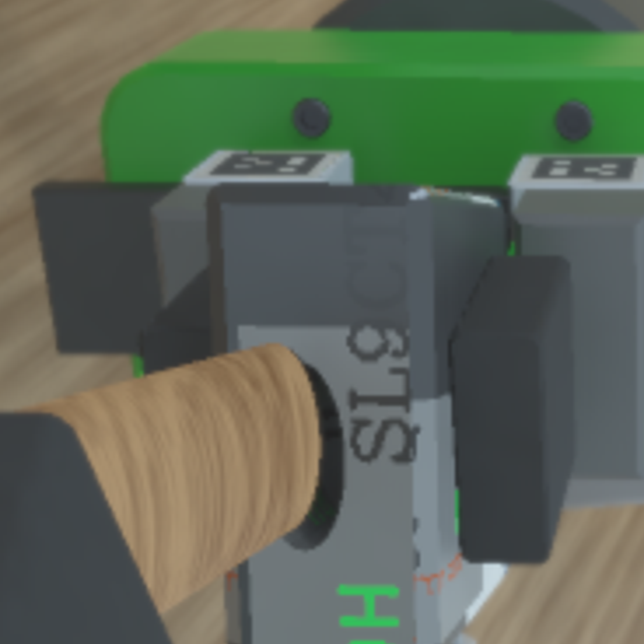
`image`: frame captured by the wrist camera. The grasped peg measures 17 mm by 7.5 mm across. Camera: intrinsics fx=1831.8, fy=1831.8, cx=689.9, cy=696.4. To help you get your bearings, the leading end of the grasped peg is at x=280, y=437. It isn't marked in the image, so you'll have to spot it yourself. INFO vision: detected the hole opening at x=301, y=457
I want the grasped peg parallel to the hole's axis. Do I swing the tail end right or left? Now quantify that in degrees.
1° right
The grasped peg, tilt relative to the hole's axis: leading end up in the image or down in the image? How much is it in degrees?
1° up
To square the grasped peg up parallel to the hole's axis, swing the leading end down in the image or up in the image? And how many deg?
1° down
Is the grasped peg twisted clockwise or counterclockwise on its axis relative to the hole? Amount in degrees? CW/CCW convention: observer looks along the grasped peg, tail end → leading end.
0°
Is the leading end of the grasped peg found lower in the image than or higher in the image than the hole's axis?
higher
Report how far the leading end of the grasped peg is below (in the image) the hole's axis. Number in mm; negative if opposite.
-3
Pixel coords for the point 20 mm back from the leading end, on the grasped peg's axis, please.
x=213, y=468
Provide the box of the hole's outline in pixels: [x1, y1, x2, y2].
[257, 363, 345, 549]
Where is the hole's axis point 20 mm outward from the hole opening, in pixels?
x=244, y=484
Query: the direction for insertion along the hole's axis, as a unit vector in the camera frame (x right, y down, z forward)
[0.03, -0.24, 0.97]
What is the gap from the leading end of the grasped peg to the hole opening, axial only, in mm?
7
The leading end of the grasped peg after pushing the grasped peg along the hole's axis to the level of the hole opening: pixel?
x=300, y=429
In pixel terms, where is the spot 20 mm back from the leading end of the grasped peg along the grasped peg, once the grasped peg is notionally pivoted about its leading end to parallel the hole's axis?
x=218, y=462
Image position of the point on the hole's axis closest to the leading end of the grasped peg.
x=282, y=466
